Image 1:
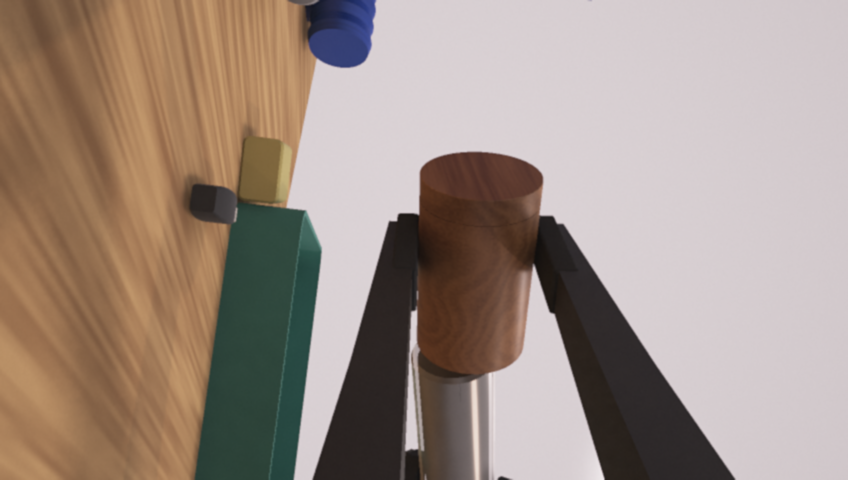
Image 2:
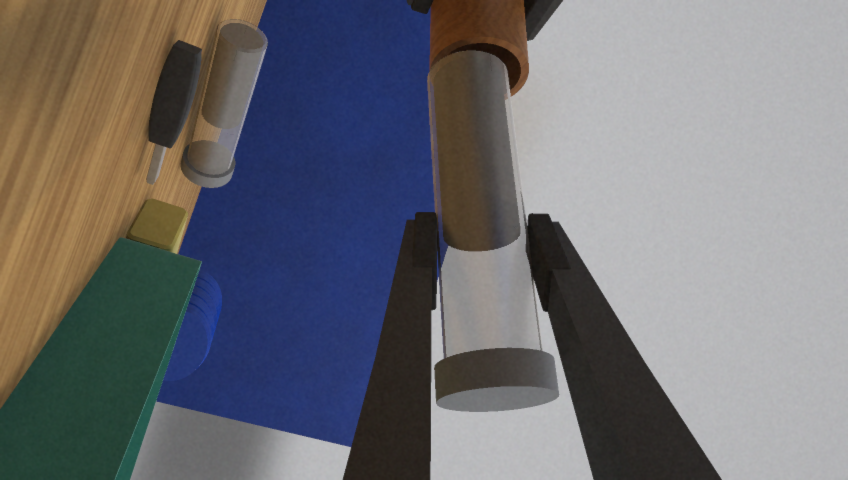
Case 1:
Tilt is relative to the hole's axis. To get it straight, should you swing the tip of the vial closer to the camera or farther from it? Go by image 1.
farther
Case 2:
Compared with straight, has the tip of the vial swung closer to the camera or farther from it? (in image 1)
closer
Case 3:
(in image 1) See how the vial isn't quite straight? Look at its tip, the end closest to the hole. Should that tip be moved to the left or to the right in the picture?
Right
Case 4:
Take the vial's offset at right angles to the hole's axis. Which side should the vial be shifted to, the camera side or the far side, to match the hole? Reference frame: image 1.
The far side, 1.7 mm.
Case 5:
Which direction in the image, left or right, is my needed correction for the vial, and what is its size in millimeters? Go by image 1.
Right, 4.1 mm
